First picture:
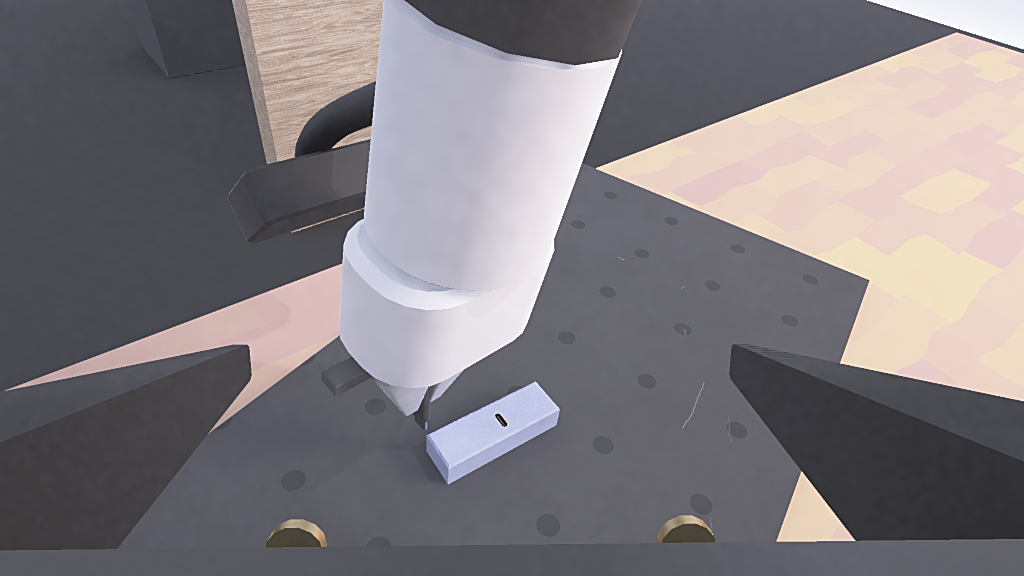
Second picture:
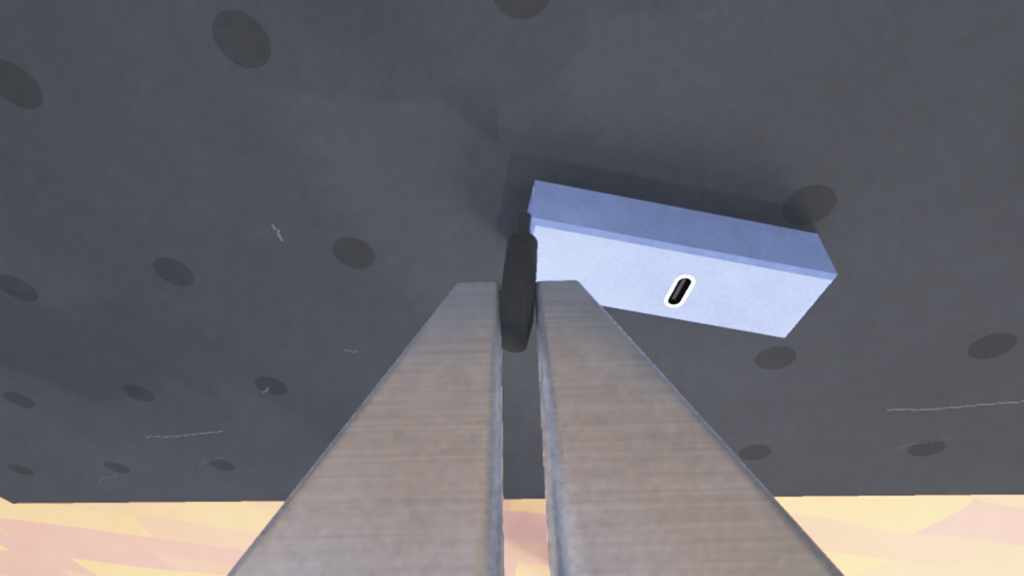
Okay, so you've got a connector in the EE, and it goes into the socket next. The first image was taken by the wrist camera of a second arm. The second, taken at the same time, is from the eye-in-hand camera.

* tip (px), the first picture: [420, 424]
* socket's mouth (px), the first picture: [501, 420]
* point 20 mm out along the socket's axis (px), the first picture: [504, 395]
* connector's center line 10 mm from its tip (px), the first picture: [420, 411]
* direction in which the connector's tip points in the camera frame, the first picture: [-0.08, 0.74, 0.66]
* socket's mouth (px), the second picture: [679, 291]
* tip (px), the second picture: [524, 228]
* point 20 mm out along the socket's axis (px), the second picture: [693, 363]
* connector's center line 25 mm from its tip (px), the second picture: [515, 327]
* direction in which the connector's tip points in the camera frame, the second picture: [0.08, -0.70, 0.71]
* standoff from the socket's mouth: 6.1 mm
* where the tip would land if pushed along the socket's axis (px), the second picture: [526, 209]
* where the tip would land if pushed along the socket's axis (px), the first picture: [421, 431]
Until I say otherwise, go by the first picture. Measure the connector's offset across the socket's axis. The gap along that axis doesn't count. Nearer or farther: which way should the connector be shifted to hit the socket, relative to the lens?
Farther
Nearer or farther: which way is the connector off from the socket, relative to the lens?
Nearer
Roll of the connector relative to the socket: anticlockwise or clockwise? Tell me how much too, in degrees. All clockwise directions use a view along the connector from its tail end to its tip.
anticlockwise, 10.1°
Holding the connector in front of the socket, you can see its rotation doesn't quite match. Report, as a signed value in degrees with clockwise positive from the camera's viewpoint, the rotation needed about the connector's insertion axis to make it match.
+10.1 degrees
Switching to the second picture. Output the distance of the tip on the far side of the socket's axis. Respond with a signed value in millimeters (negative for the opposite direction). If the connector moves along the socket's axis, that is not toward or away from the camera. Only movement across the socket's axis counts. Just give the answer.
-26.1
